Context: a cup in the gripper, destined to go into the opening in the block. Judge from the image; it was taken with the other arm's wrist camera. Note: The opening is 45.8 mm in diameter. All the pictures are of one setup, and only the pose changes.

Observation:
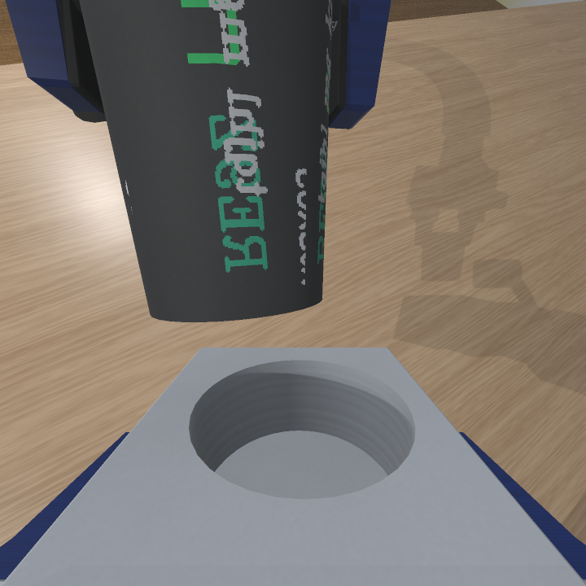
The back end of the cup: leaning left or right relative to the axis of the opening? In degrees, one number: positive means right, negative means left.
-3

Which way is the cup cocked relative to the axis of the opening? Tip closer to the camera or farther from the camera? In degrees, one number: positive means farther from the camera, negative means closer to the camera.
-4

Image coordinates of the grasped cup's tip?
[240, 302]

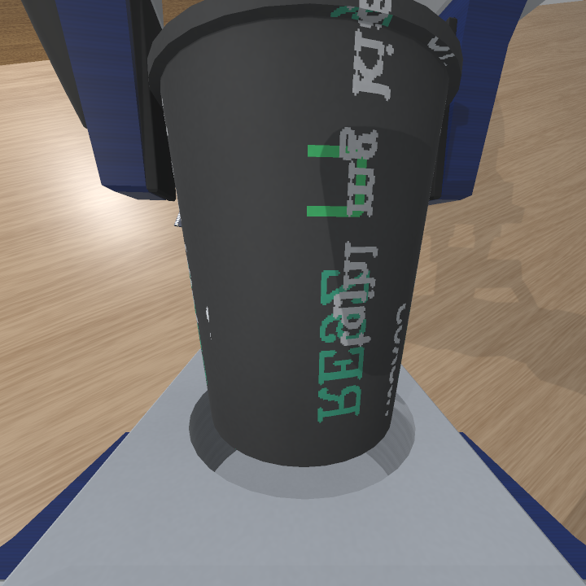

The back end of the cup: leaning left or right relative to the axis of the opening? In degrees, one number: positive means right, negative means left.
0

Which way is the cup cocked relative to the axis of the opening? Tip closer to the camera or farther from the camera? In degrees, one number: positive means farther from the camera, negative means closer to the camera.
0

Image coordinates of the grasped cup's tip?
[301, 399]

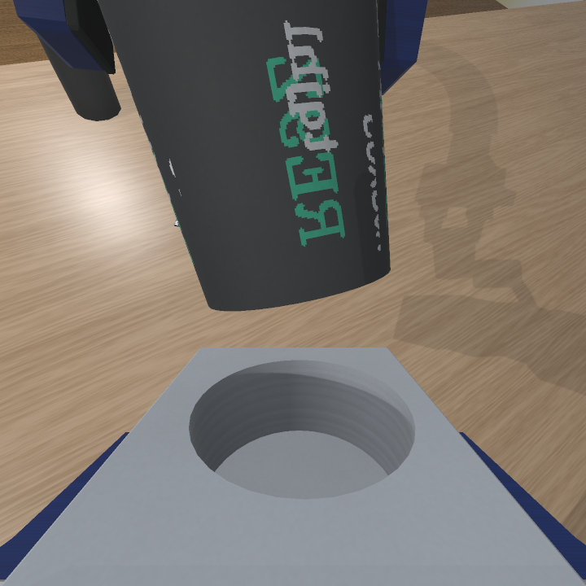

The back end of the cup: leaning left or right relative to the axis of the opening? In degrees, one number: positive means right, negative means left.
-11

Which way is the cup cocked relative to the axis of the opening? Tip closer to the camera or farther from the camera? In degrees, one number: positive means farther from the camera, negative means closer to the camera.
0

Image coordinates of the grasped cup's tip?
[297, 283]

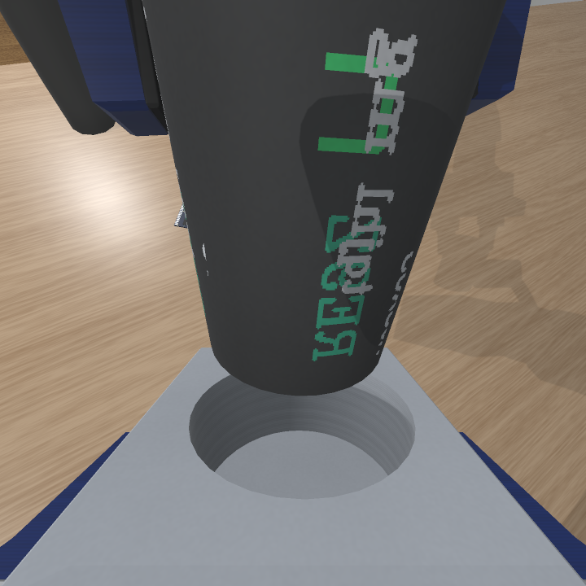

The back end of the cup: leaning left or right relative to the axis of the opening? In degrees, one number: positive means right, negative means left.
3

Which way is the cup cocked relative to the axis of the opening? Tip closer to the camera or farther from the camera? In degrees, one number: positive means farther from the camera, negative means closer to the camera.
16

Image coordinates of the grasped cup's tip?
[296, 332]

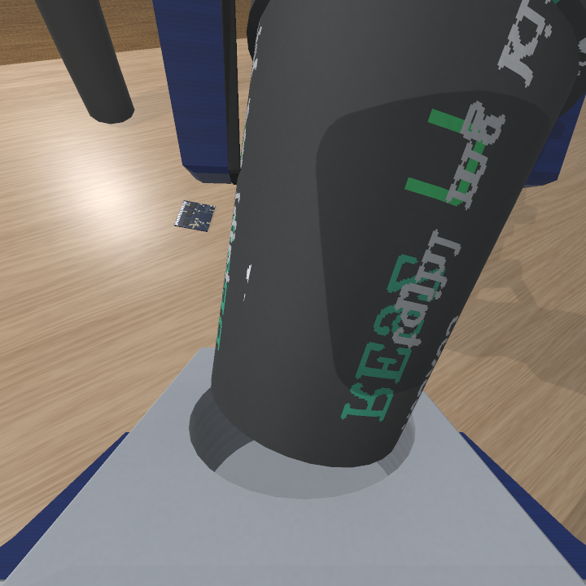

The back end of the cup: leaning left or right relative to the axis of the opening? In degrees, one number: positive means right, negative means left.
15

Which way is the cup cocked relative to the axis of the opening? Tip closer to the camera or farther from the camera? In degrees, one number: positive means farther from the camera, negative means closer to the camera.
-1

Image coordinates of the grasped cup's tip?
[304, 392]

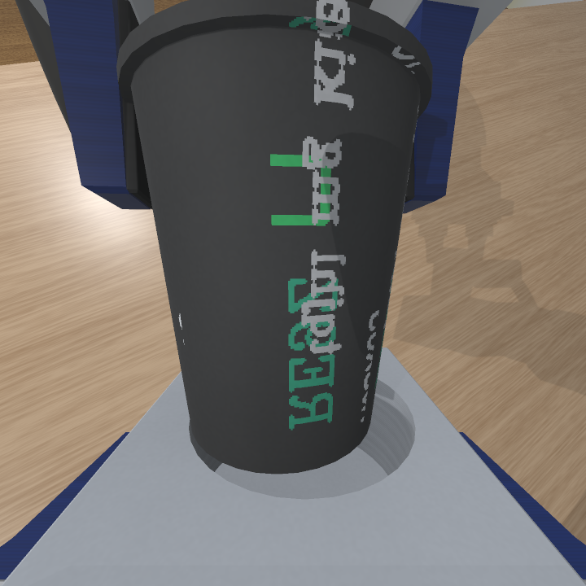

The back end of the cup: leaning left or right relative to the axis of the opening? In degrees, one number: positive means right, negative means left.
0

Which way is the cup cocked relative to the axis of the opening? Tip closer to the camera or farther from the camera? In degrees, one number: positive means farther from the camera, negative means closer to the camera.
0

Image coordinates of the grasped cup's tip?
[281, 404]

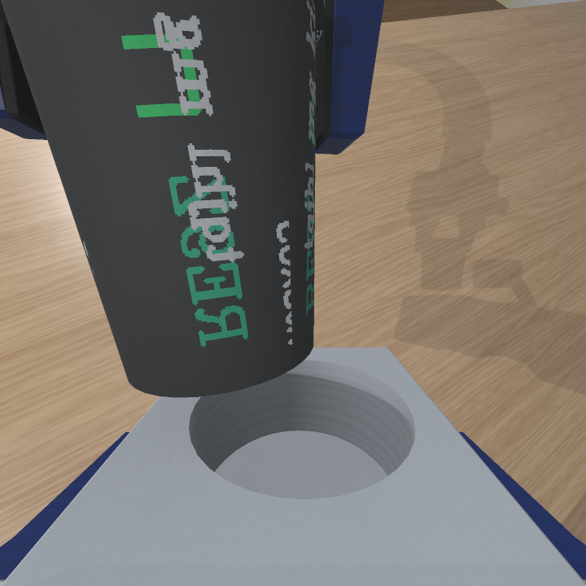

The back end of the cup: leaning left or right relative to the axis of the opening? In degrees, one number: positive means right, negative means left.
-5

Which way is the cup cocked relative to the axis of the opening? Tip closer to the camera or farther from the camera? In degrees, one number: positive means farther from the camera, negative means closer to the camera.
0

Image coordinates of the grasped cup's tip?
[226, 348]

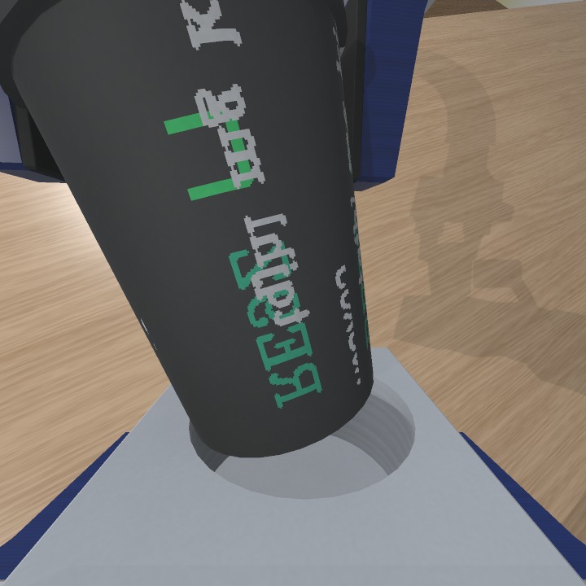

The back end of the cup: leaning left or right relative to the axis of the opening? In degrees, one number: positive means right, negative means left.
-14

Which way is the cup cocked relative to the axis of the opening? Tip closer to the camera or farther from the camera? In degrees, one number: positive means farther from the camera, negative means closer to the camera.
3

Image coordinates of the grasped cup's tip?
[283, 384]
